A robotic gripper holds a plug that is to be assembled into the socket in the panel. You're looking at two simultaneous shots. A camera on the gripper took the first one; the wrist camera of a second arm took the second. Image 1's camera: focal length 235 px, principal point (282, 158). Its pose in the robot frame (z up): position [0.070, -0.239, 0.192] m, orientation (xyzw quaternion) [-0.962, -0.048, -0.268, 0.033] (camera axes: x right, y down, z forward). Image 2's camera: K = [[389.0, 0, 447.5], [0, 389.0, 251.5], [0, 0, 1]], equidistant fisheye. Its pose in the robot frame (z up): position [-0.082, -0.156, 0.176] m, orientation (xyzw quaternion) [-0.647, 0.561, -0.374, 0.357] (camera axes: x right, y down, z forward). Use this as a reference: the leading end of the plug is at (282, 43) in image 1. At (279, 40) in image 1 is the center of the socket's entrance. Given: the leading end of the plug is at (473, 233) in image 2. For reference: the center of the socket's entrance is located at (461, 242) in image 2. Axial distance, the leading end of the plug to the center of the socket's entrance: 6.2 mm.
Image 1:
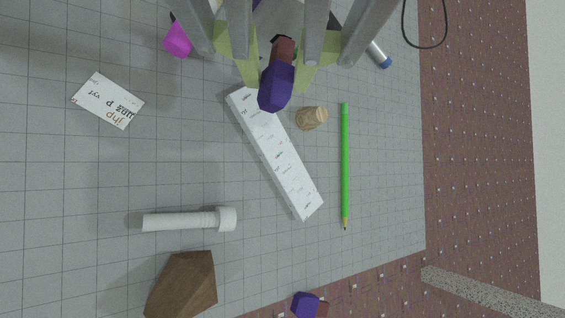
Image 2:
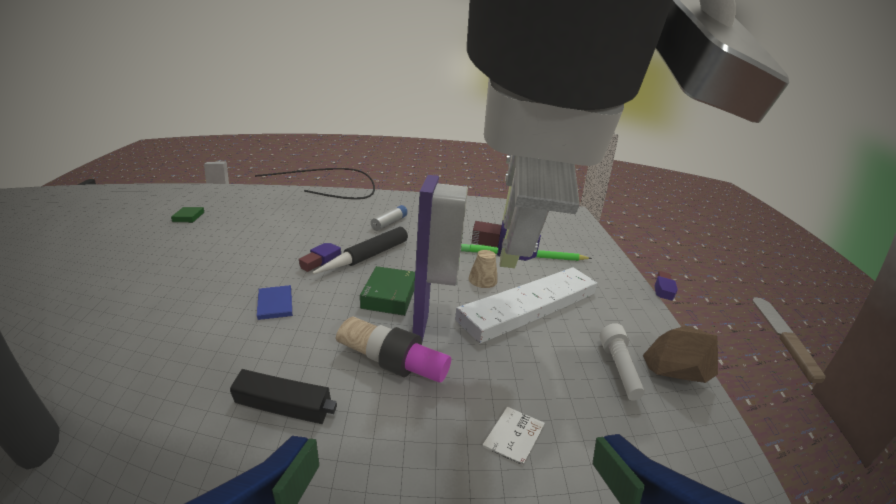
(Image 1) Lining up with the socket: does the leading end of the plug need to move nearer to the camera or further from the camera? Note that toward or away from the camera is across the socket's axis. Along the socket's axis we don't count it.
Further

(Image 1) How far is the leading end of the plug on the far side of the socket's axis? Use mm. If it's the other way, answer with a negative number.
-7.8

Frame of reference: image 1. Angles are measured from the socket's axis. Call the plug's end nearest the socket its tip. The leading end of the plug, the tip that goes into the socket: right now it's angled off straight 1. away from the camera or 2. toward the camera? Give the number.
1

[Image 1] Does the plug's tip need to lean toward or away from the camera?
It needs to lean toward the camera.

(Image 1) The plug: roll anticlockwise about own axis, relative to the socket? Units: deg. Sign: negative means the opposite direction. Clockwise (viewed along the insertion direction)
2

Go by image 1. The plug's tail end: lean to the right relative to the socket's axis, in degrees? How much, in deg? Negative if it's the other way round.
-5

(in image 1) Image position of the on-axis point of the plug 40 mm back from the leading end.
(271, 108)

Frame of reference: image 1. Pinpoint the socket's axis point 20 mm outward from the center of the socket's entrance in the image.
(277, 71)

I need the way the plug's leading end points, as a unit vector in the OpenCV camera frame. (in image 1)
[0.16, -0.98, 0.14]

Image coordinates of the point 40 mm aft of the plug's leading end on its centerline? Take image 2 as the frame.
(538, 244)

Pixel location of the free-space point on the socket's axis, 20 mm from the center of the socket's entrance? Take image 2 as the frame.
(493, 246)

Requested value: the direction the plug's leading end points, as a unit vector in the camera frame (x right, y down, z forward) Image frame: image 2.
[-0.98, -0.16, 0.13]

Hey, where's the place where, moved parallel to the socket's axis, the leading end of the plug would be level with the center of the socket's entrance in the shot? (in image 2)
(462, 232)

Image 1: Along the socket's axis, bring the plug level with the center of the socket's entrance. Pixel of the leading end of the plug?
(283, 33)
